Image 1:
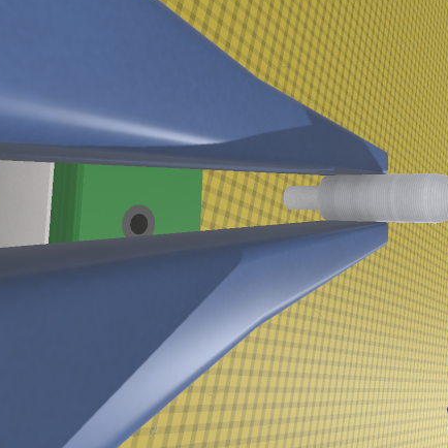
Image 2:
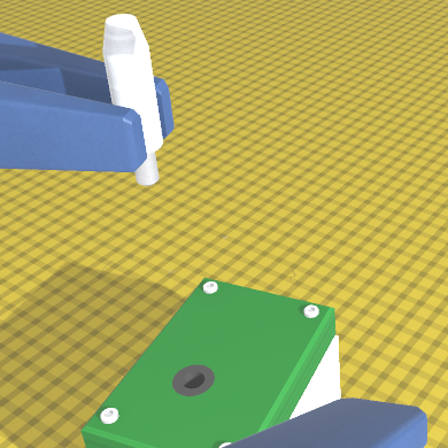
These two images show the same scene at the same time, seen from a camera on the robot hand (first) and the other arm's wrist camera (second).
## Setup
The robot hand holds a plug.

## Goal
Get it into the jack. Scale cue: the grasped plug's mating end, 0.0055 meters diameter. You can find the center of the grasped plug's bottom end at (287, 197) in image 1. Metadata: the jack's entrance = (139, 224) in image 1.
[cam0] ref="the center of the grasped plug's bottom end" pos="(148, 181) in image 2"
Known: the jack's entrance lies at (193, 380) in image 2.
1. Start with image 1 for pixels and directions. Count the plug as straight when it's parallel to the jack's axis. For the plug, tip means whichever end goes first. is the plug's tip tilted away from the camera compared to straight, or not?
no
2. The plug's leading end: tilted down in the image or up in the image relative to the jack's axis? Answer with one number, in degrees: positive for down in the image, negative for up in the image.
-1
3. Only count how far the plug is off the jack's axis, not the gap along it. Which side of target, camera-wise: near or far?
Near.
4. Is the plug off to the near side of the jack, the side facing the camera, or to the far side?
near
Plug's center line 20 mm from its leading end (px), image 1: (364, 197)
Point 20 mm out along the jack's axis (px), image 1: (186, 224)
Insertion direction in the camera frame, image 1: [-0.87, 0.03, 0.50]
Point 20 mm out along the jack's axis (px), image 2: (183, 327)
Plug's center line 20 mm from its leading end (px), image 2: (136, 111)
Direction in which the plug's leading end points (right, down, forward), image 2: [-0.01, 0.83, 0.56]
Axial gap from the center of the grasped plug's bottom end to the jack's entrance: 60.7 mm
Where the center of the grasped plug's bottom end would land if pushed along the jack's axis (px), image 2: (181, 358)
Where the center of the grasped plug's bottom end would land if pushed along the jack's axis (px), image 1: (118, 201)
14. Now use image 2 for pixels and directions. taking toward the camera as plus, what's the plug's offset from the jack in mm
-9.7 mm
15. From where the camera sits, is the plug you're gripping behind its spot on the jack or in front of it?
Behind
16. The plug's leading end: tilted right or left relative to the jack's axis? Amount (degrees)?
1 degree left
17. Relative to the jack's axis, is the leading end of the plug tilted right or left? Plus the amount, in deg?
1 degree left
